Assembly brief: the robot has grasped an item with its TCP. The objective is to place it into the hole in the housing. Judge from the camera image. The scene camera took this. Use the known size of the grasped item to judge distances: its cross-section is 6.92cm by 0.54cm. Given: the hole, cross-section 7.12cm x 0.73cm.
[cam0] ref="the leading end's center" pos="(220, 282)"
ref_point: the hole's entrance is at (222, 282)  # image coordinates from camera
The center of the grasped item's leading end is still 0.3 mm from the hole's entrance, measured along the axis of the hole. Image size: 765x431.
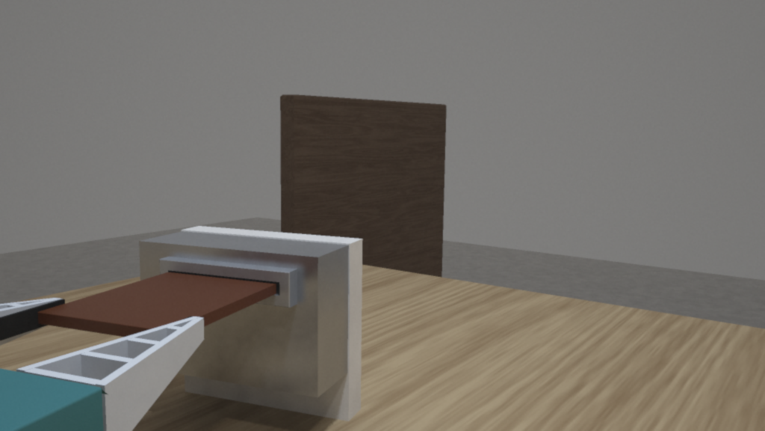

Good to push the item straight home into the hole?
No. Move the item 1 mm closer to the camera. Then slide it straight in.
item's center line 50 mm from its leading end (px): (159, 305)
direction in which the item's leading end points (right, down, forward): [0.36, -0.12, 0.93]
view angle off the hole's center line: 36.2°
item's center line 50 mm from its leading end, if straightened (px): (160, 304)
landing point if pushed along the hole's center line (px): (220, 282)
